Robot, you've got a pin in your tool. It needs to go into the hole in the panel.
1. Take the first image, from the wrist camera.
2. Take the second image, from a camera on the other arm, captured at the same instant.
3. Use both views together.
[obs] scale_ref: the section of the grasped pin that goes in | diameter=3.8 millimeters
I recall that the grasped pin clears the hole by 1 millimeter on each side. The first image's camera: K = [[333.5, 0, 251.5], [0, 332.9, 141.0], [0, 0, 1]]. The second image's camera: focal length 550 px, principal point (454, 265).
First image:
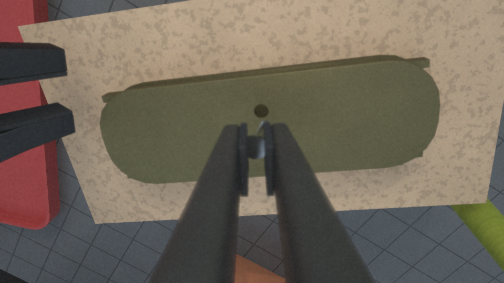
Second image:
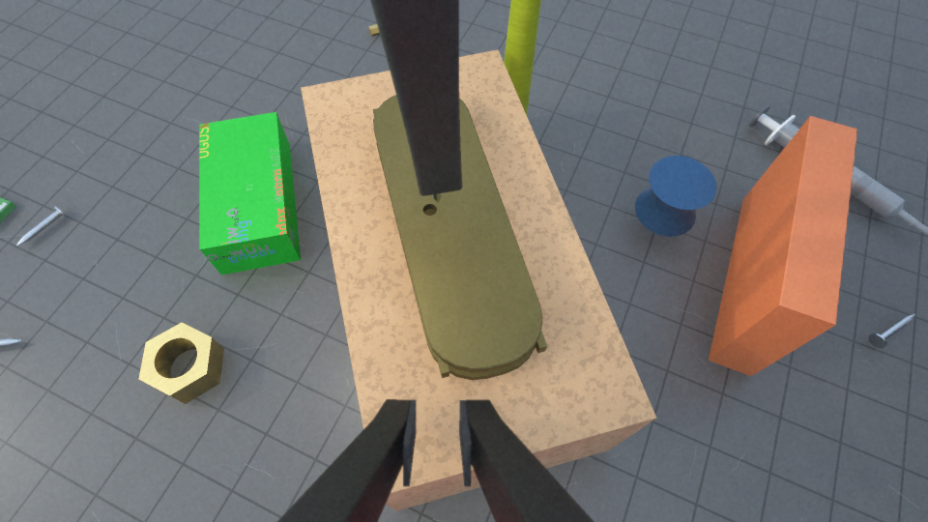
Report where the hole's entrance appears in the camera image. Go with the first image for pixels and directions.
(261, 111)

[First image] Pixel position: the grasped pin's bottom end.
(267, 120)

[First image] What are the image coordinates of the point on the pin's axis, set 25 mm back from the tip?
(256, 143)

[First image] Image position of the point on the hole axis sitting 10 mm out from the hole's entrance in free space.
(259, 119)

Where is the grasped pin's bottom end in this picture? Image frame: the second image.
(437, 202)

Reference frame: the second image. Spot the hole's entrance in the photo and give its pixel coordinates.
(429, 209)

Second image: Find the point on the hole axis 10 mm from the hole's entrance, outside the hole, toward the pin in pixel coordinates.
(428, 195)

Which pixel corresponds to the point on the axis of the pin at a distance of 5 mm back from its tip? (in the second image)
(437, 196)

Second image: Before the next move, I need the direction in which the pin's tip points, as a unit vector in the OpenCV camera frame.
[0.04, 0.38, 0.93]

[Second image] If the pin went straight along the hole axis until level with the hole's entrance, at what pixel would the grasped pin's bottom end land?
(438, 203)

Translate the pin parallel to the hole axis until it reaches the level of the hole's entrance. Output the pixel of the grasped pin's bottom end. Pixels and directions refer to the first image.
(267, 119)

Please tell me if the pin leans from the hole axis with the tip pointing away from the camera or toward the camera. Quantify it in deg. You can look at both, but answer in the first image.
Away, 2°

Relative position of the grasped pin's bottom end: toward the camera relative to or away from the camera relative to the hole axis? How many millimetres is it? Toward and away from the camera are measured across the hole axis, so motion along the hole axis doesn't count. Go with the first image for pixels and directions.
Away, 3.2 mm

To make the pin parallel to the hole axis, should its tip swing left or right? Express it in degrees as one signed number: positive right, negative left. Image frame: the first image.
-6

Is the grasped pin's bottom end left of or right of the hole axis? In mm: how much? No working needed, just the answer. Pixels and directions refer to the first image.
Right, 3.2 mm

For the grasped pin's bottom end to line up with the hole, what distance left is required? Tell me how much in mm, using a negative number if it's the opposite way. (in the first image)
3.2
